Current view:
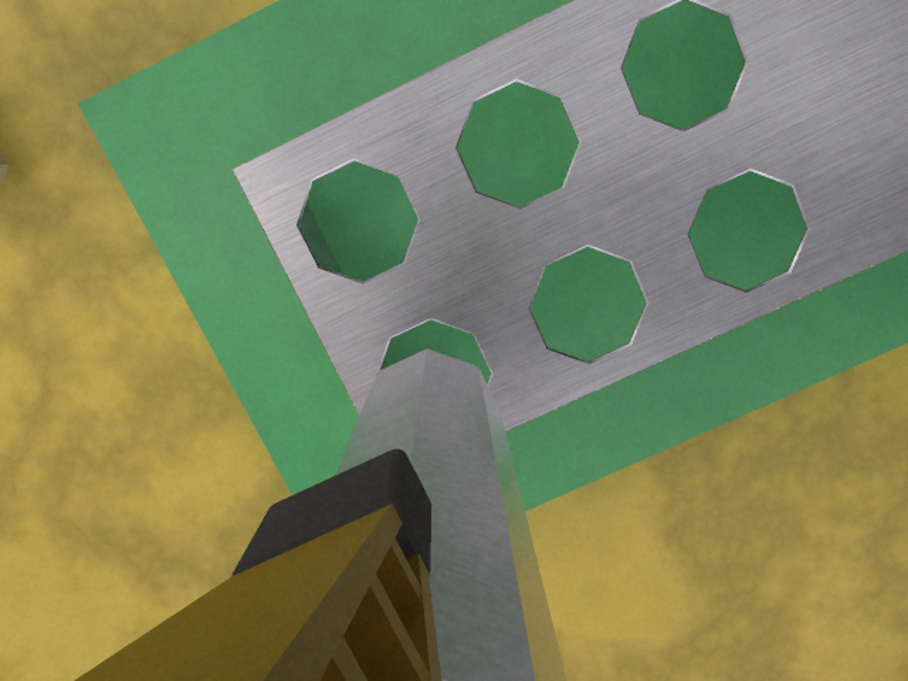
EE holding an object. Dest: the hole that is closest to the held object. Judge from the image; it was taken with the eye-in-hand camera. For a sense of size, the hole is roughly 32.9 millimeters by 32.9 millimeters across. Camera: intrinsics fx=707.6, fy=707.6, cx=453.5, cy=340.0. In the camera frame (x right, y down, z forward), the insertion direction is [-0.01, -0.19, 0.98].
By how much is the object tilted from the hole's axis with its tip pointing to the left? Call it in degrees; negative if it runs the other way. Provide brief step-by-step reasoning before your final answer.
Tip at (430, 416)
30 mm back along its center line: (427, 458)
If it were straight, that would be at (427, 458)
The difference has a component of 0.1 px to the left
At about 4.76 px/mm, that's 0.1 / 4.76 = 0.0 mm
Its tail end leans asin(0.0 / 30) = 0° that way
Final answer: 0
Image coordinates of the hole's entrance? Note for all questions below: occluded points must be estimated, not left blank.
(433, 376)
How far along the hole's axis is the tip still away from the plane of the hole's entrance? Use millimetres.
Can't tell exactly from nearly end-on: roughly 37 to 60 mm. A look from the side would settle it.
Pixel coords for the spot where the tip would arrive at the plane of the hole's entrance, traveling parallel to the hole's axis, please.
(434, 376)
